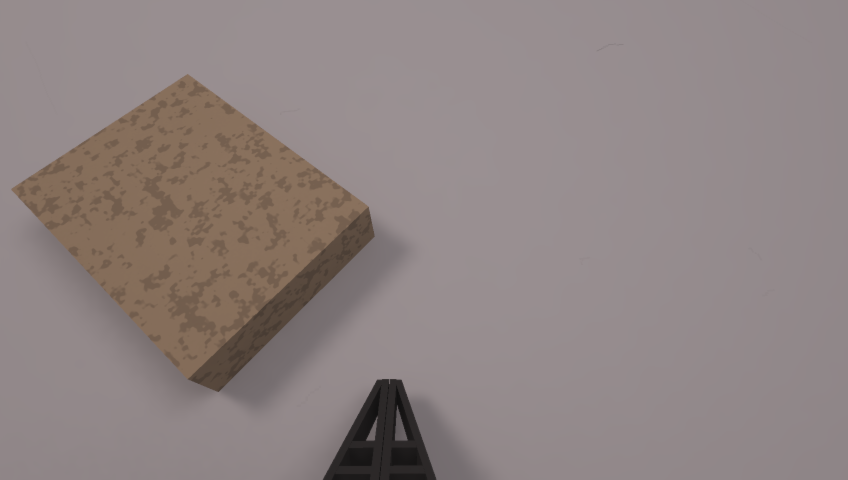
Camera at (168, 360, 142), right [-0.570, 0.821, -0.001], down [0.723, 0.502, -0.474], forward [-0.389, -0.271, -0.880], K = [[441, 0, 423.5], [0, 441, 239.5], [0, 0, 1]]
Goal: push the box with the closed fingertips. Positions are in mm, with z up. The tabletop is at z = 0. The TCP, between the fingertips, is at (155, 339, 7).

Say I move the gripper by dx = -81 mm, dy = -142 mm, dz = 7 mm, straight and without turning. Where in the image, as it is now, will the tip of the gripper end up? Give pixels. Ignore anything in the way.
(240, 37)

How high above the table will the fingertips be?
14 mm

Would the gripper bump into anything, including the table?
Yes.
